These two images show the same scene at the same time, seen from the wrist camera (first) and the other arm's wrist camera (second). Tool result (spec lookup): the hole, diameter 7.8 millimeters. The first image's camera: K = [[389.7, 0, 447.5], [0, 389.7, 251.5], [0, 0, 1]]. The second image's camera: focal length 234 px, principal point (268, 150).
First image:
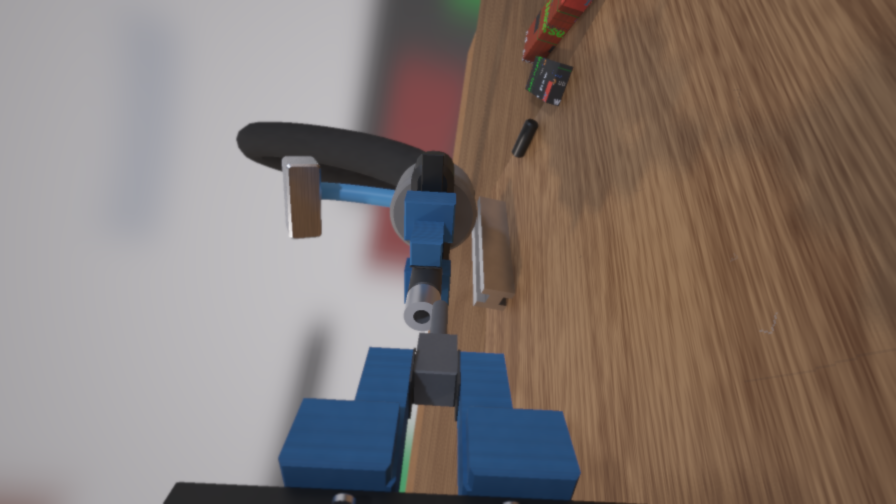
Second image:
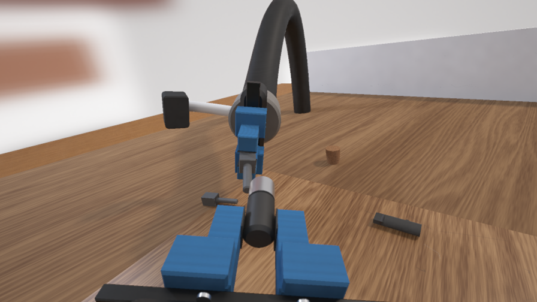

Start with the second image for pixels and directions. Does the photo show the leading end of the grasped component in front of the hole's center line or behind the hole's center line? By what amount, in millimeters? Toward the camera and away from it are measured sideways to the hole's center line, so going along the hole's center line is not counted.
8.6 mm behind

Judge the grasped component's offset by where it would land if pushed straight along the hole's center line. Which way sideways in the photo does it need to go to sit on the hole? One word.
right

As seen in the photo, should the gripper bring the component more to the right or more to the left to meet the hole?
It should bring it more to the right.

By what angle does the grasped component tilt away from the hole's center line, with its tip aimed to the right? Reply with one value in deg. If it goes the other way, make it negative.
6

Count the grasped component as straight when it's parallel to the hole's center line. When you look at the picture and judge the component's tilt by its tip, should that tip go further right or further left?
The tip should go further left.
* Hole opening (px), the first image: (421, 316)
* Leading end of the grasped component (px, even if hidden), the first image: (440, 305)
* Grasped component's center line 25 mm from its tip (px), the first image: (437, 340)
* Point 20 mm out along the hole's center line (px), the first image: (418, 347)
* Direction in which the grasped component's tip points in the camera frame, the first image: [0.02, -0.37, 0.93]
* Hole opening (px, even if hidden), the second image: (262, 186)
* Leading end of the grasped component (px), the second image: (247, 190)
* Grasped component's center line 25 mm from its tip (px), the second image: (247, 170)
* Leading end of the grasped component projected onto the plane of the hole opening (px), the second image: (246, 195)
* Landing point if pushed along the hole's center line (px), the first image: (440, 299)

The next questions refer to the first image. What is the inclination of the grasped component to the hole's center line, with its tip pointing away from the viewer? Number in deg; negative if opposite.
6

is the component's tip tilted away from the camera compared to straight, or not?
yes
